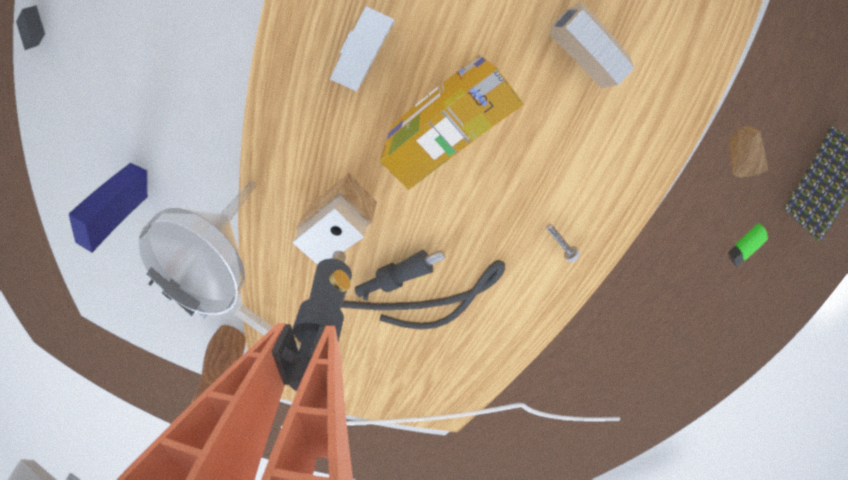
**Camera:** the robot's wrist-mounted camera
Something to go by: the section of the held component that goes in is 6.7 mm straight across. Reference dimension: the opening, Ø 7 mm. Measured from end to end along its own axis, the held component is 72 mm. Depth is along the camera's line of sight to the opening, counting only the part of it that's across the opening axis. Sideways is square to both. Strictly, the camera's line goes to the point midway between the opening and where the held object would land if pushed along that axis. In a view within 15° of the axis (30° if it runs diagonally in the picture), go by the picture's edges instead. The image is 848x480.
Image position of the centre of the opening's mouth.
[336, 230]

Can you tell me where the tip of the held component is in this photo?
[339, 255]

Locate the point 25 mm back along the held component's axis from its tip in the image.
[327, 292]

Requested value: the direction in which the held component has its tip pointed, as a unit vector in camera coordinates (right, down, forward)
[0.00, -0.59, 0.81]

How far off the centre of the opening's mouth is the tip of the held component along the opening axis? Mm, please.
22.6 mm

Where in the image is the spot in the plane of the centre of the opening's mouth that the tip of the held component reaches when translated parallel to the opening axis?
[348, 228]

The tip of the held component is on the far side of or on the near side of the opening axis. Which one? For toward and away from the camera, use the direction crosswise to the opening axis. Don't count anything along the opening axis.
near side

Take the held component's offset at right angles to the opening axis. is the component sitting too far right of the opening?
yes

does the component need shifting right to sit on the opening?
no
